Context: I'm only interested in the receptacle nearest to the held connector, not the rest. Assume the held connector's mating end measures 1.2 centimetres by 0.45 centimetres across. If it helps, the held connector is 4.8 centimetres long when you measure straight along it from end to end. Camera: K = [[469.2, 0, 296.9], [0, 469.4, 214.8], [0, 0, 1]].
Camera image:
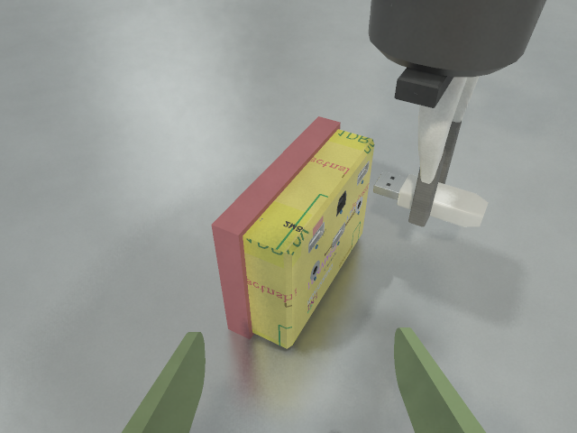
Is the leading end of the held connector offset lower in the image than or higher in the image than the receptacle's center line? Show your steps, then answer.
Tip at x=378, y=181, receptacle at x=363, y=172
Gap along the axis ≈ 8.0 mm
Pushed straight in, it lands at x=361, y=176
Its miss has a component of 3.6 px toward the bottom of the picture
Scale that way ≈ 2.17 px/mm
Offset = 3.6 / 2.17 = 1.7 mm
Answer: lower
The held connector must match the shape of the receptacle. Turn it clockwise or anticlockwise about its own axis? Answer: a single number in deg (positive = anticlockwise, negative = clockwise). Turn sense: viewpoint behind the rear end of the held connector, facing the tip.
-1
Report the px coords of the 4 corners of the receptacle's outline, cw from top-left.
x=368, y=161, x=367, y=170, x=357, y=184, x=358, y=175
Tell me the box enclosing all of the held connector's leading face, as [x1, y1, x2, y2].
[372, 170, 383, 192]
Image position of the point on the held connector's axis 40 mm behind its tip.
x=465, y=209
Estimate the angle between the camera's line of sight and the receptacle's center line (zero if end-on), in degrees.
75°
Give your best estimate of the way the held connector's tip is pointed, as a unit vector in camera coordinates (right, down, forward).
[-0.88, -0.32, 0.35]
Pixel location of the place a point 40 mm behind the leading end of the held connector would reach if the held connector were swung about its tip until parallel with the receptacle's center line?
x=465, y=209
